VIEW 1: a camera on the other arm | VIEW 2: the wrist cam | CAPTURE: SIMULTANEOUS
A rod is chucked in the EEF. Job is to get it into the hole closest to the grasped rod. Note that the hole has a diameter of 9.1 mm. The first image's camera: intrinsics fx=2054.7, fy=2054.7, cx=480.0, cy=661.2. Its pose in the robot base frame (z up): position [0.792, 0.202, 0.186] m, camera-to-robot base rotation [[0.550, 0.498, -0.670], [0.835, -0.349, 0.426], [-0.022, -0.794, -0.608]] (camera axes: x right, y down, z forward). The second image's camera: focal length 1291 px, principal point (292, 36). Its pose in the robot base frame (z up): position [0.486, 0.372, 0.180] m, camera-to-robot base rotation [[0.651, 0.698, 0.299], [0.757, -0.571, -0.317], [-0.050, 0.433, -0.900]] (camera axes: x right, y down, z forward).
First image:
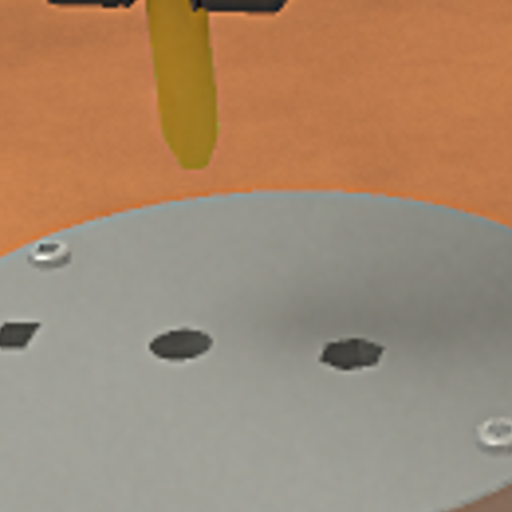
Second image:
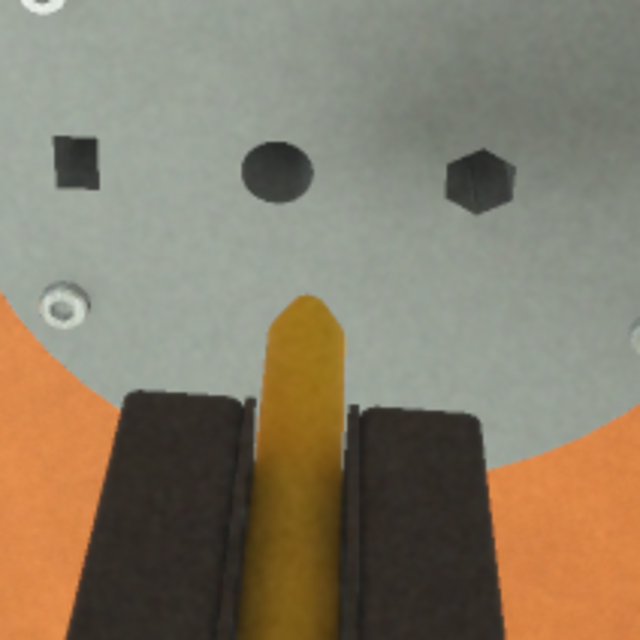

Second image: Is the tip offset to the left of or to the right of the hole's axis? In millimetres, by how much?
Right, 5 mm
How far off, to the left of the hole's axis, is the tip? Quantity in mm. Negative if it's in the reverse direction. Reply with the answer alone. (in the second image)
-5
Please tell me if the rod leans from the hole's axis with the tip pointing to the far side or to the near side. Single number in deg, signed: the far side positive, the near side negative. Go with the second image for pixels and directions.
0
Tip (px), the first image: (194, 163)
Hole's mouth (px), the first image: (181, 344)
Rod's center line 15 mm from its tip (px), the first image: (182, 57)
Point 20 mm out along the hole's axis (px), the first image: (165, 217)
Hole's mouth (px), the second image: (277, 172)
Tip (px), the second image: (308, 310)
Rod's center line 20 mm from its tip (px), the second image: (299, 445)
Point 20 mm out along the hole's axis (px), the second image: (266, 267)
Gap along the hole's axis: 28 mm
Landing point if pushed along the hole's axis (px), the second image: (316, 171)
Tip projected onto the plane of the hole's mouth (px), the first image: (214, 344)
